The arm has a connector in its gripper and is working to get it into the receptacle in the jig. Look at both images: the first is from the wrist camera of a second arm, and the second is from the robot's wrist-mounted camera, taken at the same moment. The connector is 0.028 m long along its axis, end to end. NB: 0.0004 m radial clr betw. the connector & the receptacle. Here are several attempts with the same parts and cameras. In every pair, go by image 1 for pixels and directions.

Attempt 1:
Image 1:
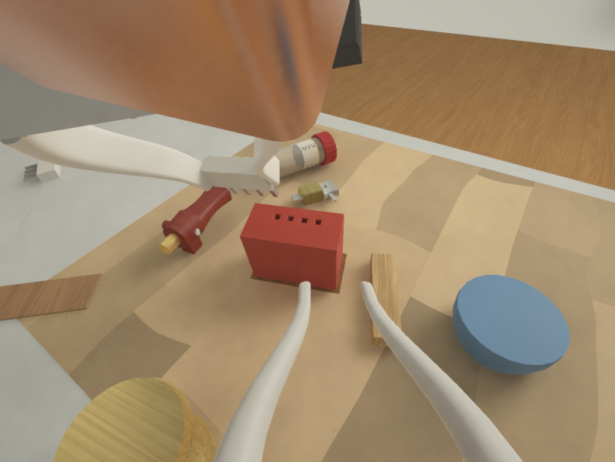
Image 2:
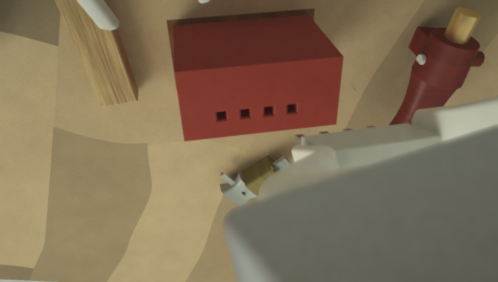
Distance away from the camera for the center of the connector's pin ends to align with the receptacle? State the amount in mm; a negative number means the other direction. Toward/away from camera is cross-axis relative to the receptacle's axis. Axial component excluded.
-10
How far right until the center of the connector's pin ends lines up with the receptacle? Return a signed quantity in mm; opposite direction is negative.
19
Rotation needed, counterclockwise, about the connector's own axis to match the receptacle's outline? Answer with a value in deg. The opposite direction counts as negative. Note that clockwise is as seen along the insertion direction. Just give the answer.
3
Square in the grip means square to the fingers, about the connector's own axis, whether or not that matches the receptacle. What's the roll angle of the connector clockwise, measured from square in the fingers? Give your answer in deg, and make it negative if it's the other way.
9
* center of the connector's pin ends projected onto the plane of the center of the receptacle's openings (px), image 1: [261, 213]
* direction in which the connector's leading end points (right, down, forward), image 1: [0.27, 0.37, 0.89]

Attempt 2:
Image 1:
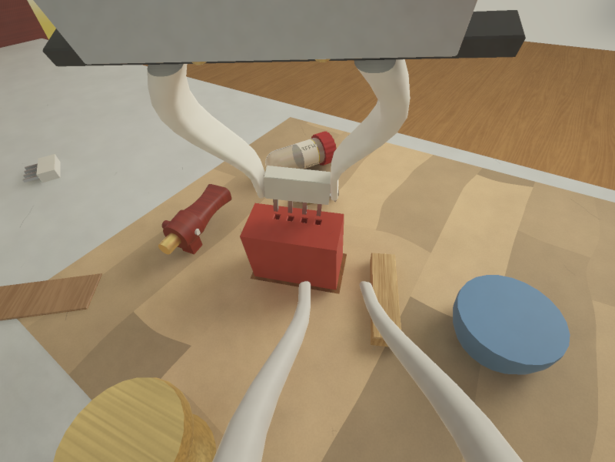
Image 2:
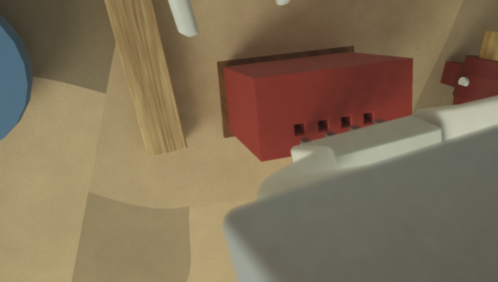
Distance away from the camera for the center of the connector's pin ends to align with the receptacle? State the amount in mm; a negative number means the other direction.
-2
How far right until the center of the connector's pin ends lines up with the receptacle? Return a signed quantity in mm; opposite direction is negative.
-1
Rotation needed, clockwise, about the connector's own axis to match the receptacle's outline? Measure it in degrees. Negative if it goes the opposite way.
7
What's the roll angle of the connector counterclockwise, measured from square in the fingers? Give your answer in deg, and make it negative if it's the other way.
0
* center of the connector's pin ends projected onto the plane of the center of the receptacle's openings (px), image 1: [297, 216]
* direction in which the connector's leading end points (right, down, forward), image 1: [-0.04, 0.63, 0.78]

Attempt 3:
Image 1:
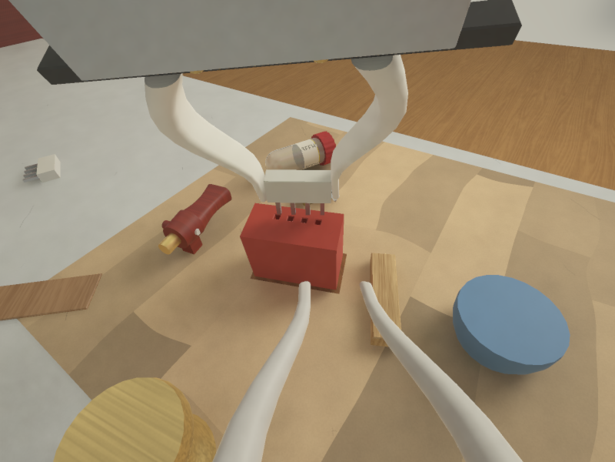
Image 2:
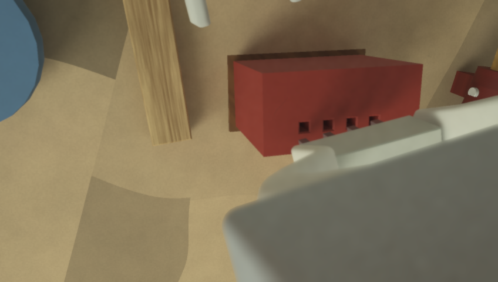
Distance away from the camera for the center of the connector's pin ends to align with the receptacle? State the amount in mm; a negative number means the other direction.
-1
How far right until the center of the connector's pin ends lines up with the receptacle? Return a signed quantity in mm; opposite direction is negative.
-2
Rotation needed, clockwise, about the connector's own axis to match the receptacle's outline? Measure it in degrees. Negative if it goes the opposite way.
10
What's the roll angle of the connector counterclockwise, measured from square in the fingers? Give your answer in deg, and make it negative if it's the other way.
0
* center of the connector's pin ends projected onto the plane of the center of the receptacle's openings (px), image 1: [301, 217]
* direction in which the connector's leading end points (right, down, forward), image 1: [0.03, 0.63, 0.78]

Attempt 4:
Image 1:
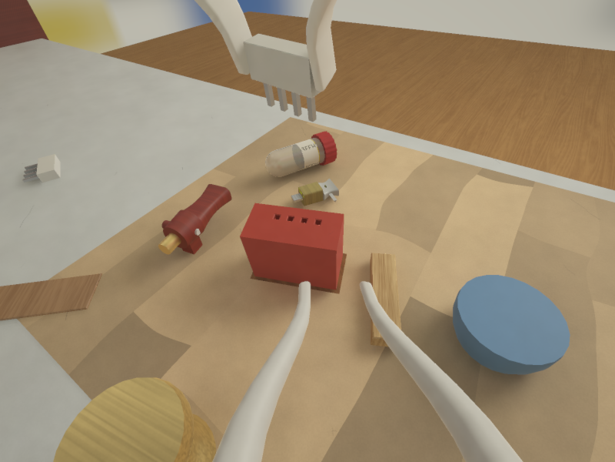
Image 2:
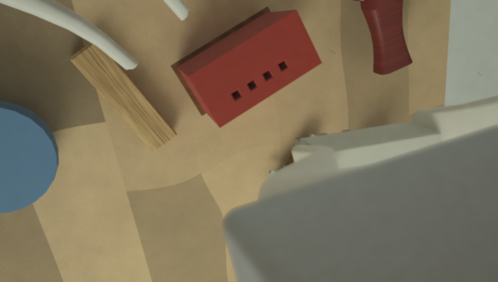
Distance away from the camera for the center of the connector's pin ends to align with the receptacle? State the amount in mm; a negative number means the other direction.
-11
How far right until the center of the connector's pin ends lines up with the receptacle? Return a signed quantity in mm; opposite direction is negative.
-4
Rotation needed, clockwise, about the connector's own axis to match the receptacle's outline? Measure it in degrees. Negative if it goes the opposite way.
-25
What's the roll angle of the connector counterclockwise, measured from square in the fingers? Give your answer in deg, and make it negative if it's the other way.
-8
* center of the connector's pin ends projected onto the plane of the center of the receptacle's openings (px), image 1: [301, 204]
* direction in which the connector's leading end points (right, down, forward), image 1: [0.09, 0.62, 0.78]
